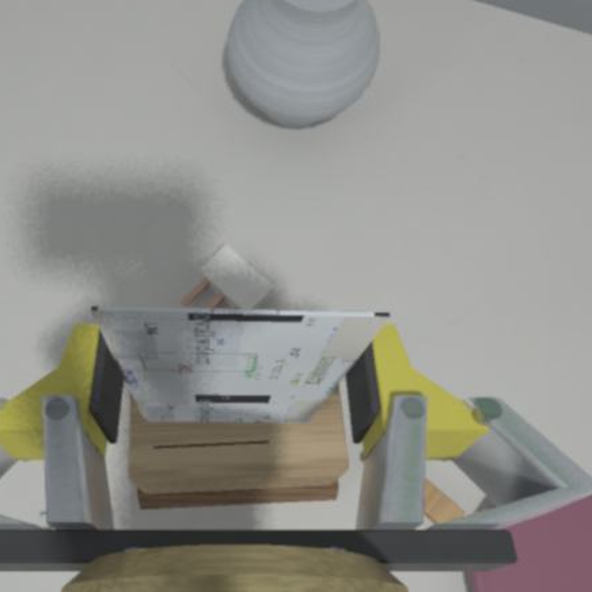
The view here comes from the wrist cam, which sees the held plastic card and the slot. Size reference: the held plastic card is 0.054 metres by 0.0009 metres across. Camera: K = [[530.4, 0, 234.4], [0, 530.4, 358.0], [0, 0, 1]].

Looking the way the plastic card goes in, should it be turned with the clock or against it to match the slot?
Against it
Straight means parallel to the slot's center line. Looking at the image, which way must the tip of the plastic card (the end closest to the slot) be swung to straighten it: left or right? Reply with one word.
right
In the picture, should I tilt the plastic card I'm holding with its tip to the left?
No
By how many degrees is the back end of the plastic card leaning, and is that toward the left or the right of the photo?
2°, toward the right.
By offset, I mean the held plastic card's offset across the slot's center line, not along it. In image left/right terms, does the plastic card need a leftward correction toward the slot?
Yes
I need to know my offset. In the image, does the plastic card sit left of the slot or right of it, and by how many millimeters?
Right of it, 7.5 mm
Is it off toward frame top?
No
